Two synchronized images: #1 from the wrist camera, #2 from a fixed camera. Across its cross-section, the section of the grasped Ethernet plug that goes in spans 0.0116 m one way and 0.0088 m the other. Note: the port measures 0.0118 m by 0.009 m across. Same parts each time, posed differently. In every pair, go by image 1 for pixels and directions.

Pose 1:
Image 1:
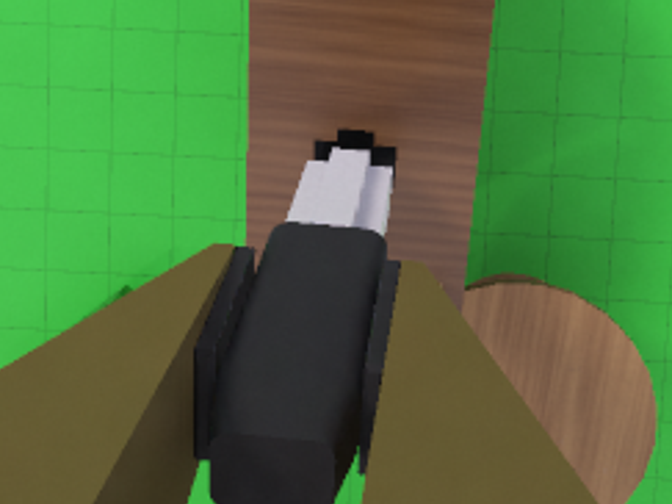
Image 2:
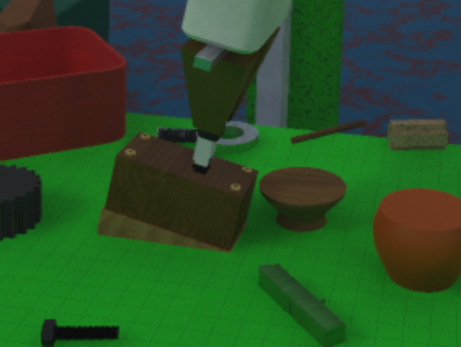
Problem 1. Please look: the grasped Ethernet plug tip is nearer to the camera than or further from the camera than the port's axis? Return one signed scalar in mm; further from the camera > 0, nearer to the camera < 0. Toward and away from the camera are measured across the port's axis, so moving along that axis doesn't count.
0.0

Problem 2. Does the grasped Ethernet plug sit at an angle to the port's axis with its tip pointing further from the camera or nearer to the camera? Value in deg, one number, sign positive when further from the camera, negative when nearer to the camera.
0

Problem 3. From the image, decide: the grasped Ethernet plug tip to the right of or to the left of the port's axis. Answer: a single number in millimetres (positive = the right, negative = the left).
0.0

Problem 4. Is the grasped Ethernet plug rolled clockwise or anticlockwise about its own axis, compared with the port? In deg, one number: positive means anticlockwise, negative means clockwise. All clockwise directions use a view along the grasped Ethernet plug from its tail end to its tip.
0

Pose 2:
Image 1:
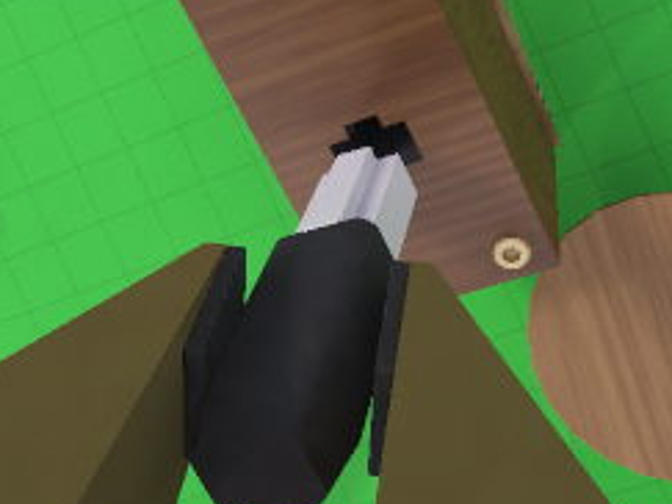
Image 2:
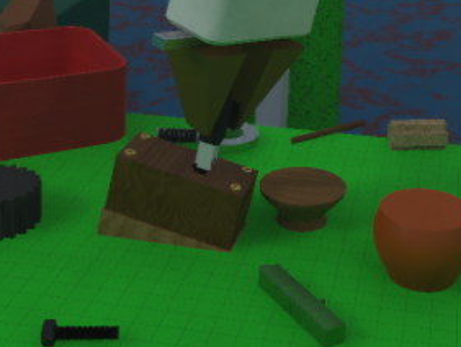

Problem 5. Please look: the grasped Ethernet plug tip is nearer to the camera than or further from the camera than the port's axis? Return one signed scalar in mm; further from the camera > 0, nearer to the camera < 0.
+2.2

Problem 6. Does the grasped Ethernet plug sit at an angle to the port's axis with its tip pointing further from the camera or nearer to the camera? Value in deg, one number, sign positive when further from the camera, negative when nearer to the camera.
-1

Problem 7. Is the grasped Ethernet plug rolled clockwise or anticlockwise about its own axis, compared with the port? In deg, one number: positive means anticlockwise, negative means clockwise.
-1

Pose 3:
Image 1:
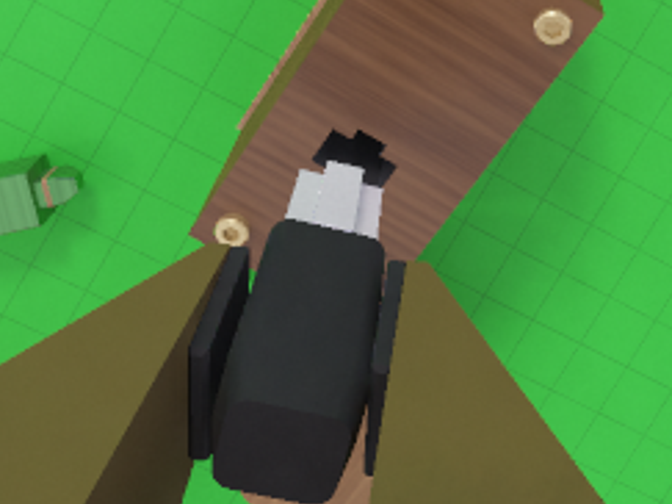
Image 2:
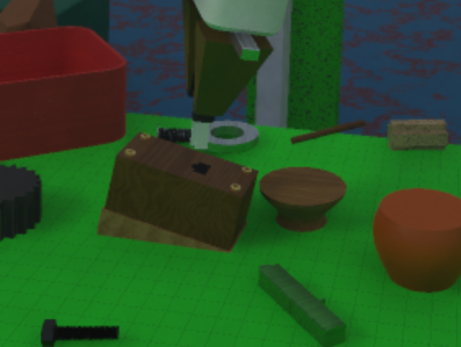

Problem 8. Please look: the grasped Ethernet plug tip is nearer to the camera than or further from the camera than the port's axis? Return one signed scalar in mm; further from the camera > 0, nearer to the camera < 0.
-3.7

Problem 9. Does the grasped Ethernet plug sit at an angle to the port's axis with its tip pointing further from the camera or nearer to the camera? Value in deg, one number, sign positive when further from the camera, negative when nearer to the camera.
+8

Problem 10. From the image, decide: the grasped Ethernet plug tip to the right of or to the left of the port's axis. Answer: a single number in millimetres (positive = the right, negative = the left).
-1.2

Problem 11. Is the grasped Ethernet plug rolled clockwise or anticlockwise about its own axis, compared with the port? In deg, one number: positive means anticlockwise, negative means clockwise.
+17

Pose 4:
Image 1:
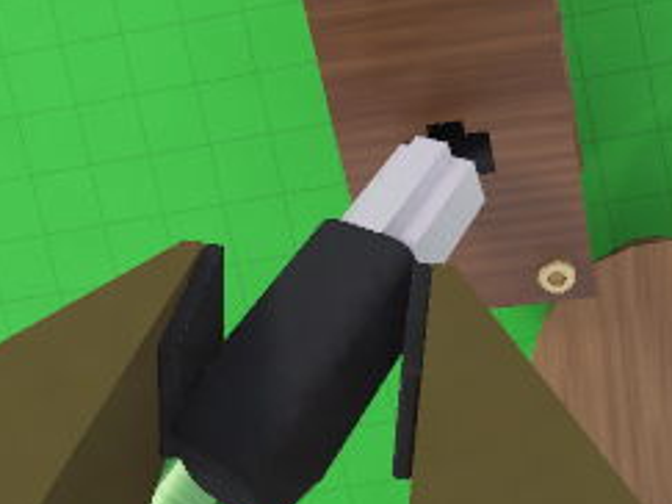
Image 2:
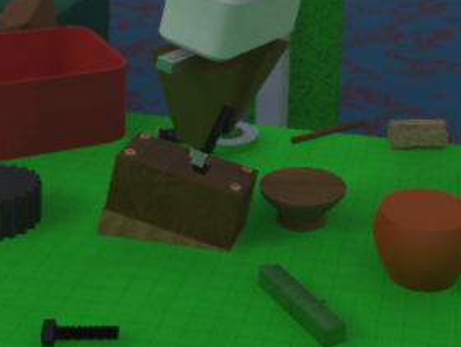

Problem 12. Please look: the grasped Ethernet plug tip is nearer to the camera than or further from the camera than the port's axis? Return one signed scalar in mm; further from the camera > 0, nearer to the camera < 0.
-2.2

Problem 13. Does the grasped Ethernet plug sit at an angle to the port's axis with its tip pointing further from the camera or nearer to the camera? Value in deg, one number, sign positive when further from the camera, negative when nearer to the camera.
-17

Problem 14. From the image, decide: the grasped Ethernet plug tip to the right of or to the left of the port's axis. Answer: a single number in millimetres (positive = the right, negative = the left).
-0.8

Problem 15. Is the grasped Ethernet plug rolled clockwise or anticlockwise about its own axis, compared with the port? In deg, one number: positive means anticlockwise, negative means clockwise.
+2
